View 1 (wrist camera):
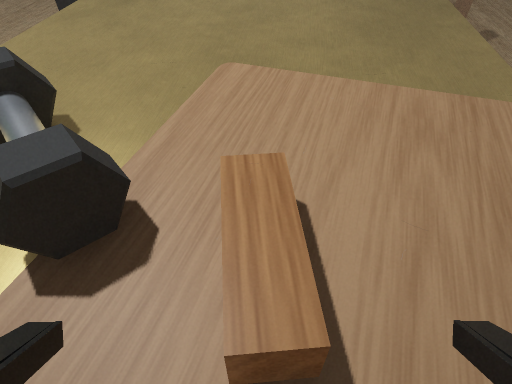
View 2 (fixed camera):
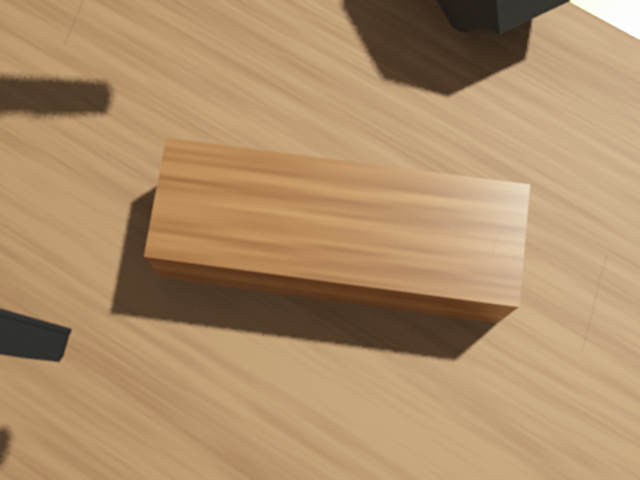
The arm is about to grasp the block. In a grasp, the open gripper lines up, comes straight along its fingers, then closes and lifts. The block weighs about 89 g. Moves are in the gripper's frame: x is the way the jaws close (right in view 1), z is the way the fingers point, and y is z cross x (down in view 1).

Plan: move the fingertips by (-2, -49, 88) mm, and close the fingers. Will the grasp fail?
Yes

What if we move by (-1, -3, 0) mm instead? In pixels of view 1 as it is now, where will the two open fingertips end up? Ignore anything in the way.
(60, 324) and (449, 323)

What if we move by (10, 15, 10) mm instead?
(117, 364) and (464, 363)
